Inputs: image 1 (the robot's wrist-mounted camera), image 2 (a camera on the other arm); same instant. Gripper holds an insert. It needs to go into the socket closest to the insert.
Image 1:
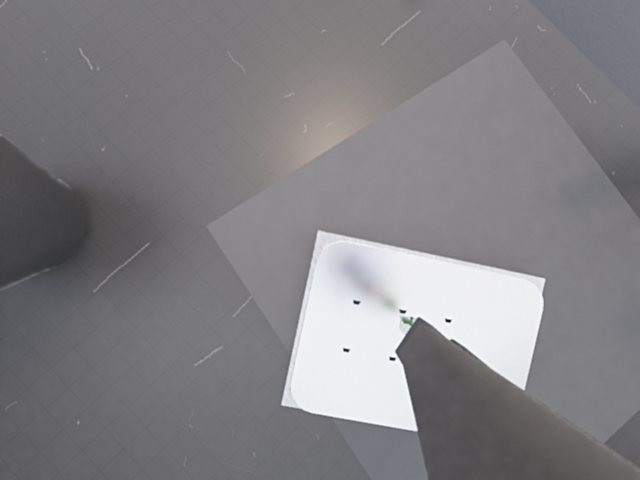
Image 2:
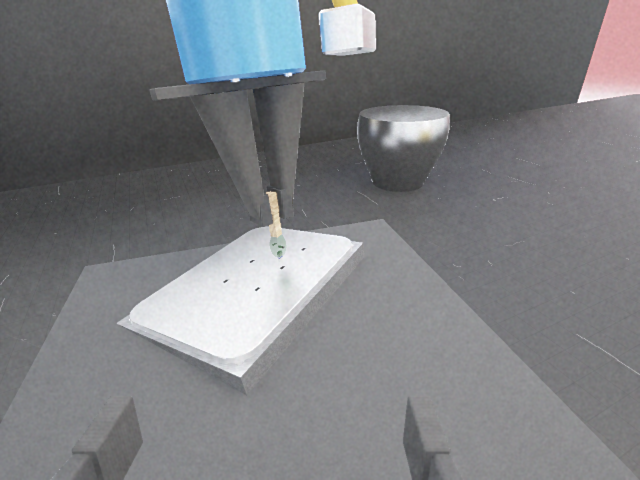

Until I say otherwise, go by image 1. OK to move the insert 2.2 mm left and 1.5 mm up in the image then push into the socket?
No. That move goes the wrong way. Move the insert 2.2 mm right and 1.5 mm up in the image. Then push it straight in.
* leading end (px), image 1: (401, 317)
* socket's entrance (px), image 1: (402, 311)
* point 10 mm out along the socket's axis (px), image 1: (409, 318)
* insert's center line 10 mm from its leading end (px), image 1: (408, 323)
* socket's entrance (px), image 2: (282, 267)
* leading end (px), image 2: (280, 261)
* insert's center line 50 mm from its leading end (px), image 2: (270, 197)
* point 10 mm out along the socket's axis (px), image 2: (279, 255)
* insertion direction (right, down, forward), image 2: [0.13, 0.89, 0.44]
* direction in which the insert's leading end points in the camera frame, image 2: [0.10, 0.89, 0.44]
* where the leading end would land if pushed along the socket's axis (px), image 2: (281, 265)
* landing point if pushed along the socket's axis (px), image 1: (399, 314)
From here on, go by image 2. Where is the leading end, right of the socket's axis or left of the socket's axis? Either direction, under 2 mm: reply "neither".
neither
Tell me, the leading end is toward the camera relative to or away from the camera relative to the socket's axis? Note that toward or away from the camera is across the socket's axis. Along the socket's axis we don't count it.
away
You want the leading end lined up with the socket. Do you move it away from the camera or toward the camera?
toward
